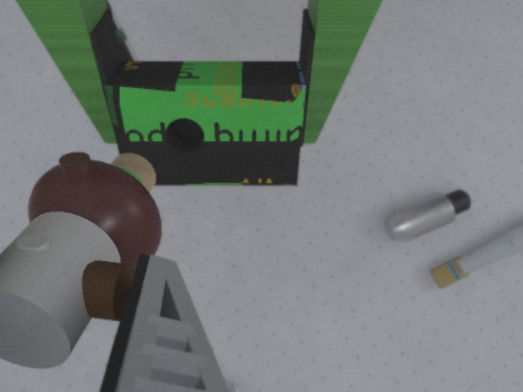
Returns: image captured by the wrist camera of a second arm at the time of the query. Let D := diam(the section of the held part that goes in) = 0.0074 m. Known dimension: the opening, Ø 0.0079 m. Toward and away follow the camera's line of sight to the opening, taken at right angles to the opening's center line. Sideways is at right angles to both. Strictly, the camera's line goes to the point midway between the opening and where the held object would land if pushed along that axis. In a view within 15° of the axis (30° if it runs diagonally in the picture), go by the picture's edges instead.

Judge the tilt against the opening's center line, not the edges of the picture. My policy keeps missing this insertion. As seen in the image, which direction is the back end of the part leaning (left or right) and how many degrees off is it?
Left, 10 degrees
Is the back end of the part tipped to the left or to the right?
left
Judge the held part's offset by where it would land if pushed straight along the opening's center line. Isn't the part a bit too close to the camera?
Yes
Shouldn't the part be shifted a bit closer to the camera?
No
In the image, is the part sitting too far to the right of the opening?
No
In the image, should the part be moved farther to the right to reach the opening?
Yes
